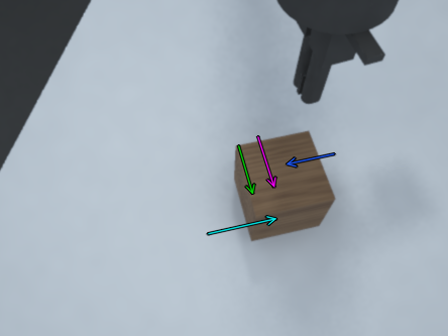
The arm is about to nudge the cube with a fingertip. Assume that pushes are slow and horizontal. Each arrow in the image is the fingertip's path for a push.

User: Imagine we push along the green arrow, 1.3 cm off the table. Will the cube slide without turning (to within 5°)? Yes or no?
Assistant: No
